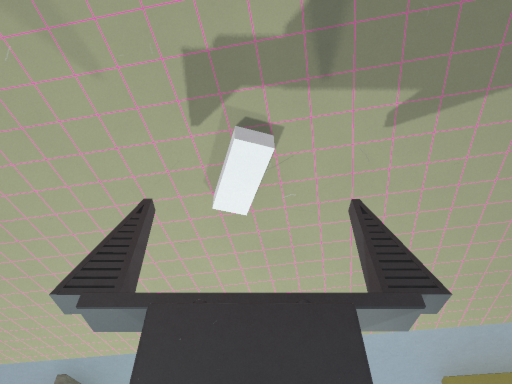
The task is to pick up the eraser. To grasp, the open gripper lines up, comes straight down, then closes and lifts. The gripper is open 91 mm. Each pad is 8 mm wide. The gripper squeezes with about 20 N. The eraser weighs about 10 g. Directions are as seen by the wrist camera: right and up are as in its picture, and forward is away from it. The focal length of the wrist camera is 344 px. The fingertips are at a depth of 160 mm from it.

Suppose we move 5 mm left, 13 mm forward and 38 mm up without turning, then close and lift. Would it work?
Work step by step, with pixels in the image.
Open fingertips: (151, 126) and (333, 127)
Their height above the table: 5 mm
Way in: clear.
The fingers overlap it by 6 mm from their tips.
They only catch its edge, so the first finger pushes it aside.
Answer: No
